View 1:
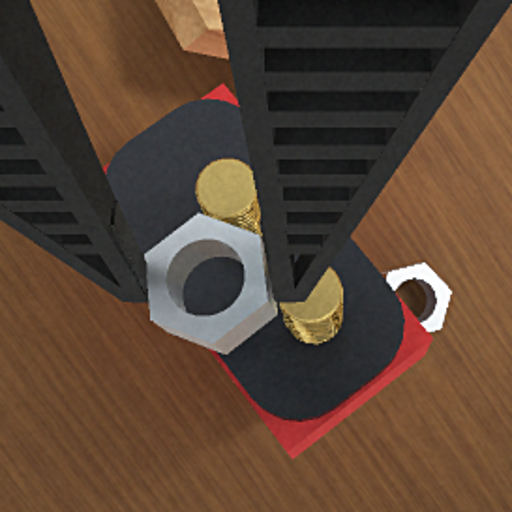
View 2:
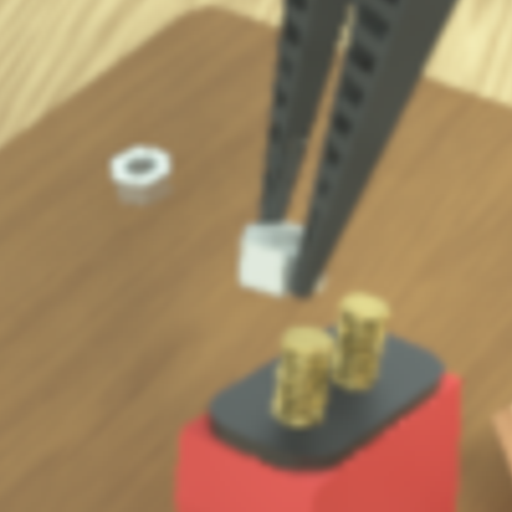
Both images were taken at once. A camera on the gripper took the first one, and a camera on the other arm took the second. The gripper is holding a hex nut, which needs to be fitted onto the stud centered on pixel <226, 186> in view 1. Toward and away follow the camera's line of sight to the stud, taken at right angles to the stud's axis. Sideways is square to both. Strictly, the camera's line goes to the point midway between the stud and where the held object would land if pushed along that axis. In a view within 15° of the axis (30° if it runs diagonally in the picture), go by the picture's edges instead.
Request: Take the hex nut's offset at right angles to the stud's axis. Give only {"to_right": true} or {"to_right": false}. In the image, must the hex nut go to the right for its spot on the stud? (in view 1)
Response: {"to_right": true}

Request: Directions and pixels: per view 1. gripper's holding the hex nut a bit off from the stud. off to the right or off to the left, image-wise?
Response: to the left

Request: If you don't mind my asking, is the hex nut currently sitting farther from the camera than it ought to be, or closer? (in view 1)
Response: closer

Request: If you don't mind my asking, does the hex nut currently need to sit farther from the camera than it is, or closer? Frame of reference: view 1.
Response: farther

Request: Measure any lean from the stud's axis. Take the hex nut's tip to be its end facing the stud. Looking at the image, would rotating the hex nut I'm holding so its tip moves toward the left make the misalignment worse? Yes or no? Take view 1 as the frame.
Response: No

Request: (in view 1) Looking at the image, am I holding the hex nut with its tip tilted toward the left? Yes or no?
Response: No
